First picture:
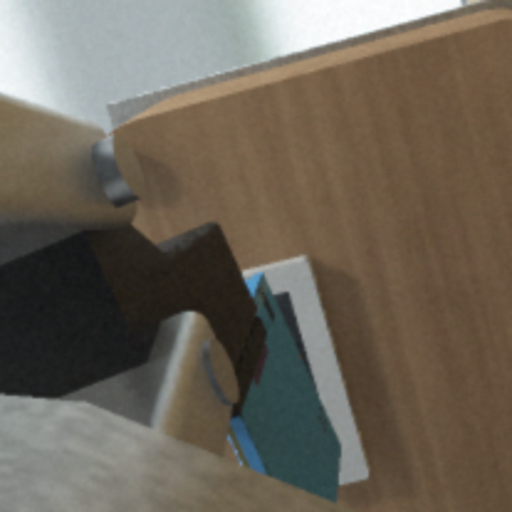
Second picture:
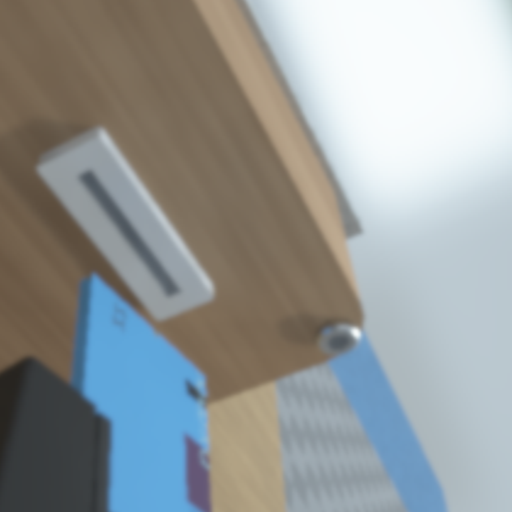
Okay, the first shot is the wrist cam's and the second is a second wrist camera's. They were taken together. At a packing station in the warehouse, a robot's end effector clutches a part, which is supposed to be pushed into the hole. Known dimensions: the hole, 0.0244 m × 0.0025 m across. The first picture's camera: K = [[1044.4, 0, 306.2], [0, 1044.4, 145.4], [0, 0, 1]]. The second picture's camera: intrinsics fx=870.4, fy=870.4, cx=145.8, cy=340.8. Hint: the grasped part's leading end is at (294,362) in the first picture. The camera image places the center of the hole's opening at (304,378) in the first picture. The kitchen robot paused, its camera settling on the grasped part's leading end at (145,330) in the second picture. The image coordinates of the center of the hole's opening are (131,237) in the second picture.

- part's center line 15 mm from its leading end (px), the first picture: (283,414)
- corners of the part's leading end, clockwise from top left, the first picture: (246,277), (262,271), (341,445), (326,451)
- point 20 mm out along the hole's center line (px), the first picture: (291,445)
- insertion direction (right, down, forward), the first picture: [0.07, -0.17, 0.98]
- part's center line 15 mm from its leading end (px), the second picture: (144,418)
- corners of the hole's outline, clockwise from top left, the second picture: (74,177), (90,168), (181,291), (167,298)
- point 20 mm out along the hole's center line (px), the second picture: (128,343)
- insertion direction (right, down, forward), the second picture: [0.00, -0.72, 0.70]
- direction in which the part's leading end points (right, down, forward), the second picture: [0.01, -0.71, 0.70]
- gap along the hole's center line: 11.4 mm
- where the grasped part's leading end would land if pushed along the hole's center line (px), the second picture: (146,273)
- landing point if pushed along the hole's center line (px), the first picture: (302,330)
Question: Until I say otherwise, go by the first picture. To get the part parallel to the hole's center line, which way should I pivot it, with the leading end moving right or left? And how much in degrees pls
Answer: 0.2 degrees right
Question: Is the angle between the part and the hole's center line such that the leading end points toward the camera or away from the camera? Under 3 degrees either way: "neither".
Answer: neither
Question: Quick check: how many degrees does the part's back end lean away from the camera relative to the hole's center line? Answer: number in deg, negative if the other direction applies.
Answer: +0.3
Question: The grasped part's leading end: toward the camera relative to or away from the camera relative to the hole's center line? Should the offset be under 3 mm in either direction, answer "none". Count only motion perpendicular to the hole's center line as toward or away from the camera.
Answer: toward
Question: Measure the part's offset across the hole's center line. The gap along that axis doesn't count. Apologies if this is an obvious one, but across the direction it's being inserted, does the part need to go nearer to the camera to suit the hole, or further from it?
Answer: further
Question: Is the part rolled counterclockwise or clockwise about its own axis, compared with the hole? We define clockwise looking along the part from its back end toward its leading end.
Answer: counterclockwise
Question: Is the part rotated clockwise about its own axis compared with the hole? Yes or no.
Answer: no
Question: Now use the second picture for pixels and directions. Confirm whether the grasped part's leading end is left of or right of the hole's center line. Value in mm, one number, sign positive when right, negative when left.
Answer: +2.1
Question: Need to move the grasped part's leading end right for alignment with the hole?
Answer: no
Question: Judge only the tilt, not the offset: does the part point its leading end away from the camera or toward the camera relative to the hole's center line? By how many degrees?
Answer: 0.3 degrees away
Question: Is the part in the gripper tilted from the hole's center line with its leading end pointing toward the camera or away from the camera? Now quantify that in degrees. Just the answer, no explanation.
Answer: 0.3 degrees away
